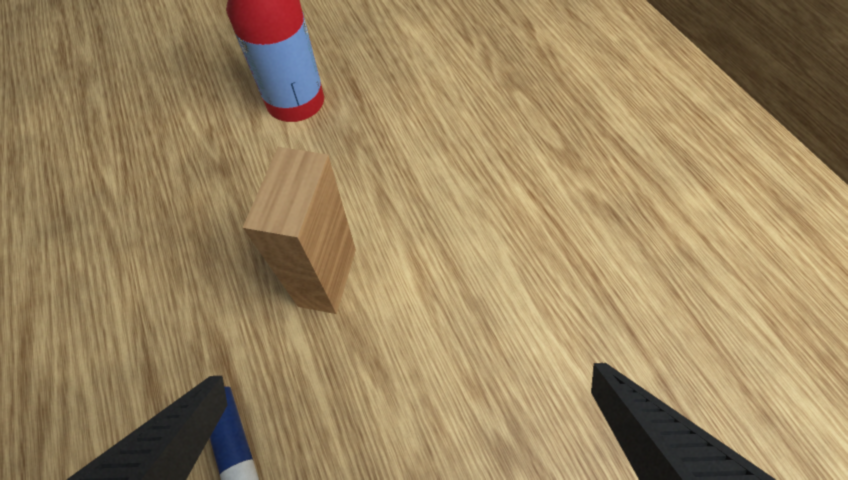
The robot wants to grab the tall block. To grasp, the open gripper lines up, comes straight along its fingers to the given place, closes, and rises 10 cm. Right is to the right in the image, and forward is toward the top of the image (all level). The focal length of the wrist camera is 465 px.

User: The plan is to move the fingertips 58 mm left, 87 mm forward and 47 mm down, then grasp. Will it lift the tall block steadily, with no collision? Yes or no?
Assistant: Yes

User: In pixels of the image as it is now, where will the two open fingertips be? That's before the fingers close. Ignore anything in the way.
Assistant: (176, 220) and (407, 213)

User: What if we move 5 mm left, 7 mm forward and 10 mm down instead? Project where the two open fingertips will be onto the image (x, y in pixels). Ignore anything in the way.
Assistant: (226, 374) and (564, 363)

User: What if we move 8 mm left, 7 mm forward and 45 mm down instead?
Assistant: (252, 392) and (533, 382)

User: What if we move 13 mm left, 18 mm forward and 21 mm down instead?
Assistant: (219, 349) and (527, 339)

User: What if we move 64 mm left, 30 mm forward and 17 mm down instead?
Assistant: (81, 312) and (385, 302)

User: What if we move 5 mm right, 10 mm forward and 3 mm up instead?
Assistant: (243, 354) and (604, 342)

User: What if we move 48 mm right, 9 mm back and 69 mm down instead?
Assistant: (399, 444) and (659, 435)
